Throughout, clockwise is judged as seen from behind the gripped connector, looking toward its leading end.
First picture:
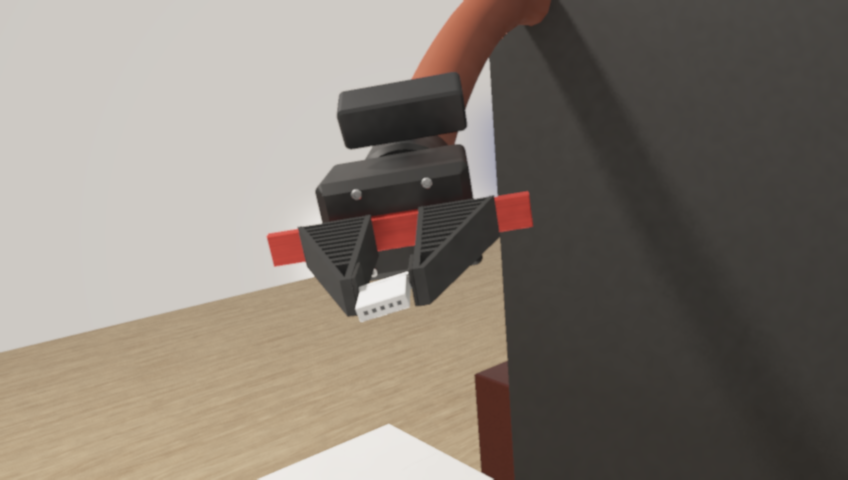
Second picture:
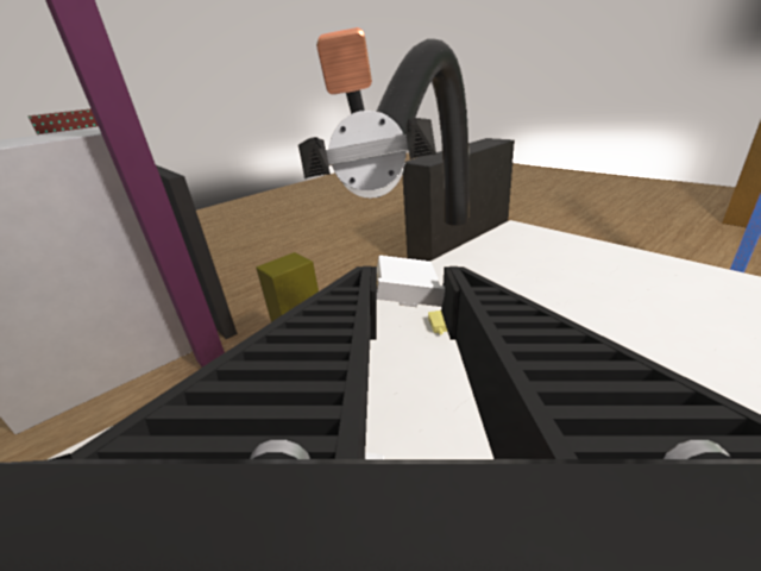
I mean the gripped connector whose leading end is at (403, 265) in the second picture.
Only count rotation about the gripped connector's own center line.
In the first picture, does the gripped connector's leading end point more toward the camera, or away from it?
toward

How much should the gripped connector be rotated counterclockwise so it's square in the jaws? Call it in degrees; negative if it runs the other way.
8

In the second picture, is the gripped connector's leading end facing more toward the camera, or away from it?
away
